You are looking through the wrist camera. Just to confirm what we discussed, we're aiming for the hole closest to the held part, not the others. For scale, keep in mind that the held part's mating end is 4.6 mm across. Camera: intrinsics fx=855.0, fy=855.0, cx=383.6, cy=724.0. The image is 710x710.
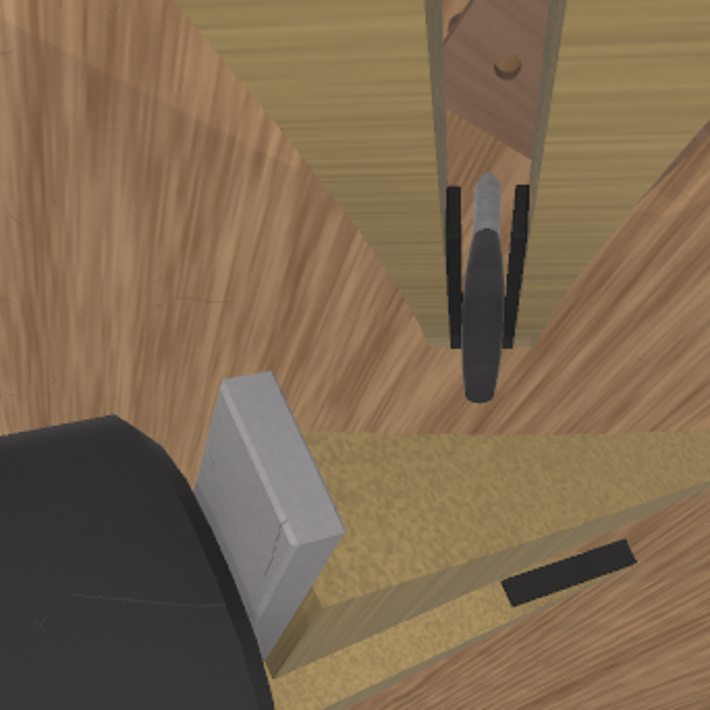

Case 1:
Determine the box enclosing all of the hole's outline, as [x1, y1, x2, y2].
[494, 53, 521, 80]

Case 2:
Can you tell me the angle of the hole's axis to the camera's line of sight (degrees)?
38

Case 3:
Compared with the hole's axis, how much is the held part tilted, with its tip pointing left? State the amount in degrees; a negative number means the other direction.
0

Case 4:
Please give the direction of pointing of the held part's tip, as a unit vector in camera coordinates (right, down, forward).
[0.06, -0.97, 0.25]

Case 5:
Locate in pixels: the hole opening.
[508, 66]

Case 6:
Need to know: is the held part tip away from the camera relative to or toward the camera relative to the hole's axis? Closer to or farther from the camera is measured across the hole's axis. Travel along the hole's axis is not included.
toward

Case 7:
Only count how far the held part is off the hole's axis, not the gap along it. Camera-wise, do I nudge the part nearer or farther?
farther

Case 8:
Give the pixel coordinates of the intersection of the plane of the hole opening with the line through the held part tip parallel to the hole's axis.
[493, 61]

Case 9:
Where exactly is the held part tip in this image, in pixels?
[488, 178]
